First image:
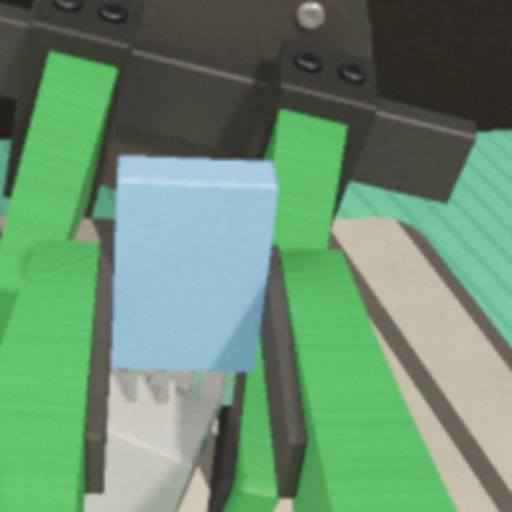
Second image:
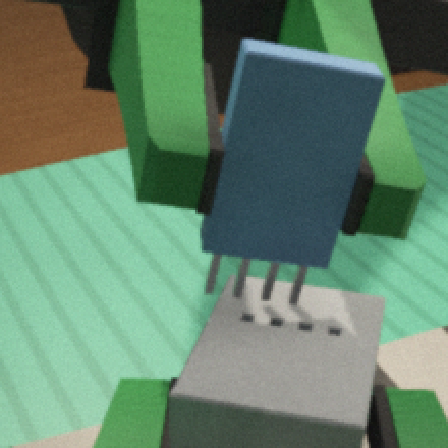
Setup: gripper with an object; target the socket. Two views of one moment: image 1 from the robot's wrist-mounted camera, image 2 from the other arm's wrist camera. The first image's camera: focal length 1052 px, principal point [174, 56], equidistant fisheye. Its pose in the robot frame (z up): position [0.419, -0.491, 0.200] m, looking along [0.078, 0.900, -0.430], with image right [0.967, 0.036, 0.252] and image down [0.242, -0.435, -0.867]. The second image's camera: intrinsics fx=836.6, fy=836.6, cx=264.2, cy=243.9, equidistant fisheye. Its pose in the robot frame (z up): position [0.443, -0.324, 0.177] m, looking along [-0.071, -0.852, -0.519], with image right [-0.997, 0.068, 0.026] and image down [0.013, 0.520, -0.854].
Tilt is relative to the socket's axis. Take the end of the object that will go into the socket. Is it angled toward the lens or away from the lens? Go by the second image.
Away from the lens
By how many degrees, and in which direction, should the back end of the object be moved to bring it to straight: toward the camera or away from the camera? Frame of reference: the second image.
2°, away from the camera
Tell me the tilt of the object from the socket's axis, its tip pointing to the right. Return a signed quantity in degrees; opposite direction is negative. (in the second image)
-10
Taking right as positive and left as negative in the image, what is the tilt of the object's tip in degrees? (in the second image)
-10°
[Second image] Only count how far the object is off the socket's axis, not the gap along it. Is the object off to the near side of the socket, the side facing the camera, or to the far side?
far
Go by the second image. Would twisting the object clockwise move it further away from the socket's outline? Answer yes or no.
No
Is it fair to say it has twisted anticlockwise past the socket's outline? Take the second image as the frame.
Yes
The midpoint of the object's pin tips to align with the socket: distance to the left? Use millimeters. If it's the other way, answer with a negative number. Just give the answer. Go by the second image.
-4.9
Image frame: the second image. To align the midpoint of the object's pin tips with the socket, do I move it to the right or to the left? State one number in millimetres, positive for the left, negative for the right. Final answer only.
-4.9
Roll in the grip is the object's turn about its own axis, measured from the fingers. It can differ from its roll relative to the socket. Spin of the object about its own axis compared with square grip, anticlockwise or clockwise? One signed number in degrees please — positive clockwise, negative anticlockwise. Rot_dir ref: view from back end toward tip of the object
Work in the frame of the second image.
0
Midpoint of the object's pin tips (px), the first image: [179, 400]
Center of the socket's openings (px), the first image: [140, 373]
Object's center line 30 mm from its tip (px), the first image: [197, 177]
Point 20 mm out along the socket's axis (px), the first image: [178, 245]
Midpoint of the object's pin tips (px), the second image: [250, 297]
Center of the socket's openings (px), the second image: [290, 324]
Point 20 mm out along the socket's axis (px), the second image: [303, 166]
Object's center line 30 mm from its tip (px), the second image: [312, 64]
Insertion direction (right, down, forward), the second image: [-0.05, 0.89, 0.46]
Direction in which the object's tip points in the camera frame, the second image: [-0.22, 0.84, 0.49]
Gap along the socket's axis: 1.2 mm
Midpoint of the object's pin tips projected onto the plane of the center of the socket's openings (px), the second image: [250, 305]
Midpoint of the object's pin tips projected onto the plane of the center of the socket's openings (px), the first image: [176, 407]
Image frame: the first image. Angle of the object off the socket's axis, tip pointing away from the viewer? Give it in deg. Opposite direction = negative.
-2
